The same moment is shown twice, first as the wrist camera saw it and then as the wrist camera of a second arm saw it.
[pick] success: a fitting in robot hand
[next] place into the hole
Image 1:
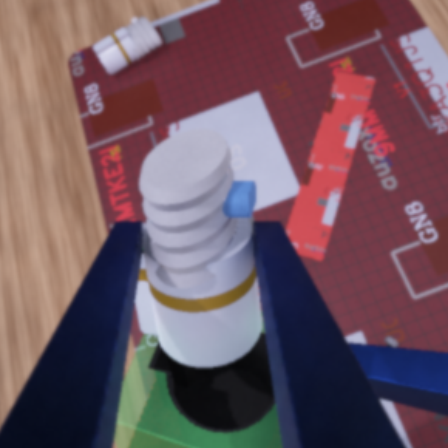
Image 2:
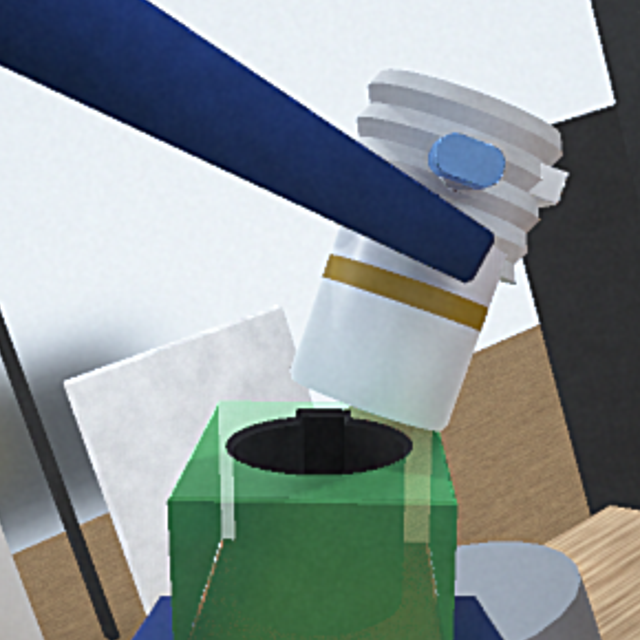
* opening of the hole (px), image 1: (224, 372)
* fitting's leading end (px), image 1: (210, 330)
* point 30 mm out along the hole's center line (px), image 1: (218, 300)
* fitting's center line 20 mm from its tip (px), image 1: (199, 255)
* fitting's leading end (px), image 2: (366, 403)
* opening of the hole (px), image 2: (319, 443)
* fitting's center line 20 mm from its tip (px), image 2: (413, 269)
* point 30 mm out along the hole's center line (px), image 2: (318, 223)
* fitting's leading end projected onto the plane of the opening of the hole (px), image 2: (365, 432)
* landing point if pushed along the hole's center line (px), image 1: (211, 339)

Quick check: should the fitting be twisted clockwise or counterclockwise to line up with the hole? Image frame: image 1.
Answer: clockwise

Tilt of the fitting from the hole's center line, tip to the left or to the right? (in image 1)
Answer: right

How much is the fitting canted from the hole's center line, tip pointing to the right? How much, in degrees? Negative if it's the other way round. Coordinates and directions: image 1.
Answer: 2

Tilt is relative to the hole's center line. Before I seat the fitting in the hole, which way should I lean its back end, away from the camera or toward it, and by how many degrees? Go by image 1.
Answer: Toward the camera, by 21 degrees.

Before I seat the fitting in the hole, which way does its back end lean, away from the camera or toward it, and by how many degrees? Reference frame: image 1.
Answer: Away from the camera, by 21 degrees.

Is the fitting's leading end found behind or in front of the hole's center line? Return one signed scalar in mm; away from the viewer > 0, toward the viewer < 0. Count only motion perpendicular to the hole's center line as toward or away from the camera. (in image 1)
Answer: 7.9

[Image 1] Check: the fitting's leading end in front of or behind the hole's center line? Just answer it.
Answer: behind
